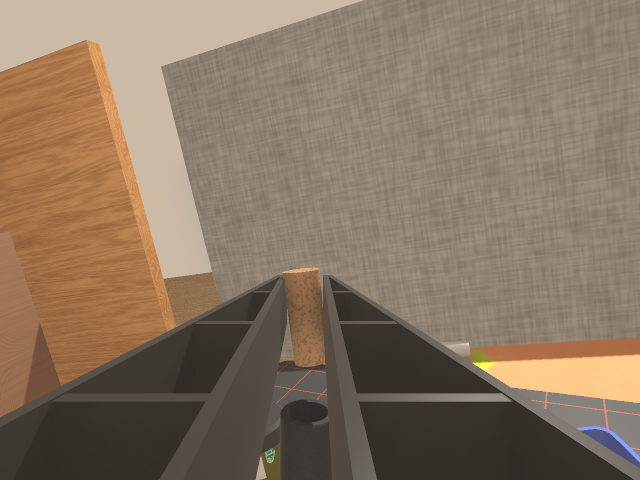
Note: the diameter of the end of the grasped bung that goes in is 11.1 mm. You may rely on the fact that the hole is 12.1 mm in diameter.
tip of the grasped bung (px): [310, 361]
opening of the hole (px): [308, 411]
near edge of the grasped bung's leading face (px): [310, 366]
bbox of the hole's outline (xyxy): [287, 401, 328, 422]
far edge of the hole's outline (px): [308, 401]
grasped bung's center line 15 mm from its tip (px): [305, 314]
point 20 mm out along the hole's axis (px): [309, 344]
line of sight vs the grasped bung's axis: 71 degrees
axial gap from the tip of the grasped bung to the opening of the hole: 10.9 mm
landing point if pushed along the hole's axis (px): [310, 394]
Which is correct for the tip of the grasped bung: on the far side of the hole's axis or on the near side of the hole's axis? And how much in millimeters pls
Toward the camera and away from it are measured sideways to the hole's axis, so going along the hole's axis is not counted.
11.0 mm to the far side
